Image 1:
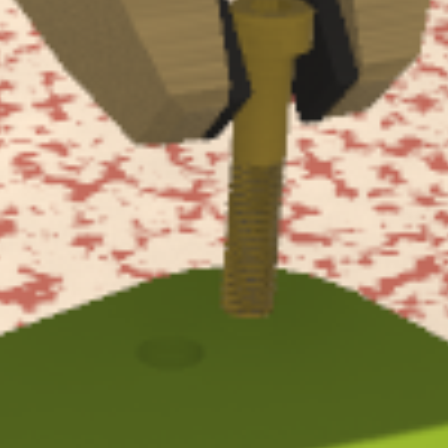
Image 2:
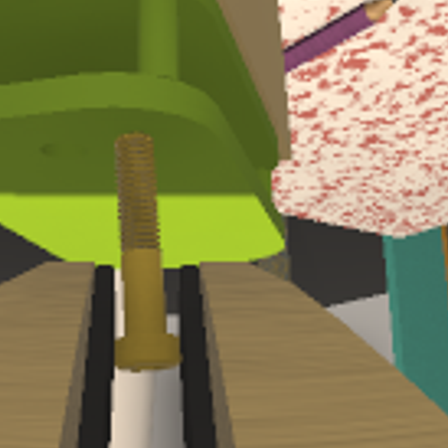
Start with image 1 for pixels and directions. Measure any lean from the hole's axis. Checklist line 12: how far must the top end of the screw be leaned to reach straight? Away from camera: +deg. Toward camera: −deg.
-3.2°
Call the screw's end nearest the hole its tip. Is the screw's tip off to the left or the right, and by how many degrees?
The left, 2.6°
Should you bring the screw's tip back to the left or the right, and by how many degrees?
The right, 2.6°
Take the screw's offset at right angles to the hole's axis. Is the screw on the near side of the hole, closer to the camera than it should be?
No
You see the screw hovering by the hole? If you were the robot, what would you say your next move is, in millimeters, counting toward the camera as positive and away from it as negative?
+8.0 mm
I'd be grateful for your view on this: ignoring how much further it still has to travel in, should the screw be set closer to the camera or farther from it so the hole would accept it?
closer
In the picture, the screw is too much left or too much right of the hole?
Too much right
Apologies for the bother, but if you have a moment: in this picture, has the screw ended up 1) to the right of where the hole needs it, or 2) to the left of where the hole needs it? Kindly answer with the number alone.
1
